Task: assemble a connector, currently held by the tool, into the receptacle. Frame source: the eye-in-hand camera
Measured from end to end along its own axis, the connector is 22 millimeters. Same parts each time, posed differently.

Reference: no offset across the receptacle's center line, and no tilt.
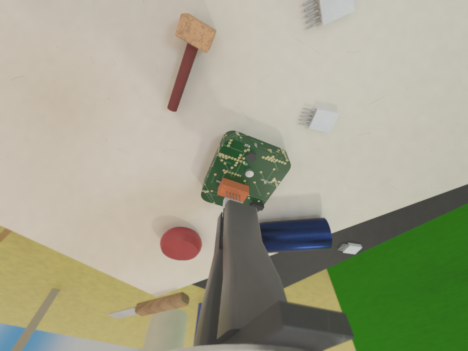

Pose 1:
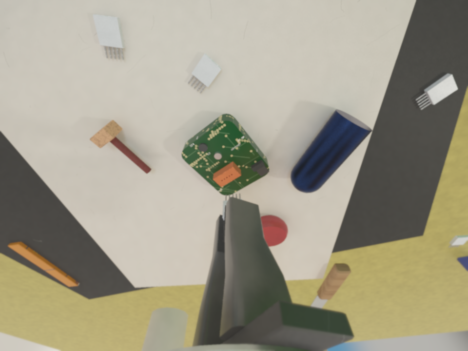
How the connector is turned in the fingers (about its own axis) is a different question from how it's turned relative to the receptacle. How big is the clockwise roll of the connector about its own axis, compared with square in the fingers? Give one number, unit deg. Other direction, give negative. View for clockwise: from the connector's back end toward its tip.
-30
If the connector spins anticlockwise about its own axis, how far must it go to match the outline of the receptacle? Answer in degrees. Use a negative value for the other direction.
30
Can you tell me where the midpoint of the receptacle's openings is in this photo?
(226, 177)
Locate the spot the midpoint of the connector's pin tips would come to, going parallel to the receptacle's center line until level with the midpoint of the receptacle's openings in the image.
(232, 176)
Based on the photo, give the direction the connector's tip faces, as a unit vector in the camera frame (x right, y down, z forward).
[-0.02, -0.60, 0.80]

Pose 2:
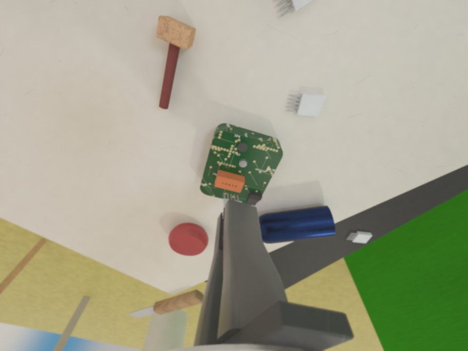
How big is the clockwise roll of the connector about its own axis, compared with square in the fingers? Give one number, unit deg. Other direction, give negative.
-4
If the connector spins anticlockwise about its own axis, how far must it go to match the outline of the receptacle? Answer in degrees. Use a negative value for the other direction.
1
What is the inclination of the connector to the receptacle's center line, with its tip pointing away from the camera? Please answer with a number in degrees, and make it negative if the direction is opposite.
-1
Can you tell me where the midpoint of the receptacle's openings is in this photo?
(229, 184)
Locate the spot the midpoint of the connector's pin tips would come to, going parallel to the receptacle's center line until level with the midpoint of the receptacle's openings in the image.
(231, 186)
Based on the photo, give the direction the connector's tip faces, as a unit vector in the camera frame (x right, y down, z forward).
[-0.09, -0.62, 0.78]

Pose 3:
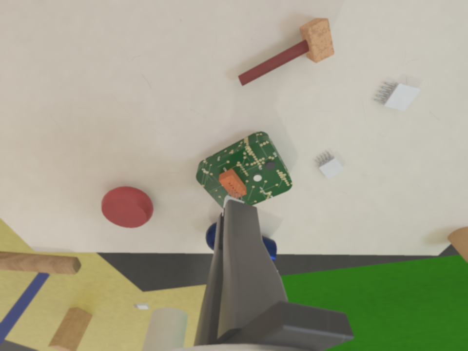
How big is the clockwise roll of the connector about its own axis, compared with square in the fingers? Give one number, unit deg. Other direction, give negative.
4
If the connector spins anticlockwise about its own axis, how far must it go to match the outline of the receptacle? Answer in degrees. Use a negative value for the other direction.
-32
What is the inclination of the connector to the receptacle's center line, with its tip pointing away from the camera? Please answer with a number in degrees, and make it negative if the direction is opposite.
-8
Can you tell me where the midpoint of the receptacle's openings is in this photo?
(233, 188)
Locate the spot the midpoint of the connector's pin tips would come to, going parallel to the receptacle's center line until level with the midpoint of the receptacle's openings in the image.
(235, 190)
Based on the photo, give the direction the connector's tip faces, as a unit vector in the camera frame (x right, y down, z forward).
[0.09, -0.71, 0.70]

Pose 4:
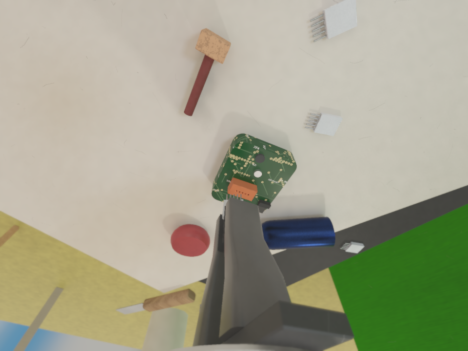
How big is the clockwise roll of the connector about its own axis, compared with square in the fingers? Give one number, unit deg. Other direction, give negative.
-26
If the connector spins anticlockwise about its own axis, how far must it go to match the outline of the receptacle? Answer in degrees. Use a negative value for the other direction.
-26
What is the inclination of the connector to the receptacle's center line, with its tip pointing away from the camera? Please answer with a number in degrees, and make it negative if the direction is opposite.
1
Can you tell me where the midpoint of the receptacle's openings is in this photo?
(242, 192)
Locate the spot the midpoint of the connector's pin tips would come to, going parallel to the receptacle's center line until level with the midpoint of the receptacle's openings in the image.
(234, 187)
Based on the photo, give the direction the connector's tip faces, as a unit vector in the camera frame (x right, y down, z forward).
[0.04, -0.60, 0.80]
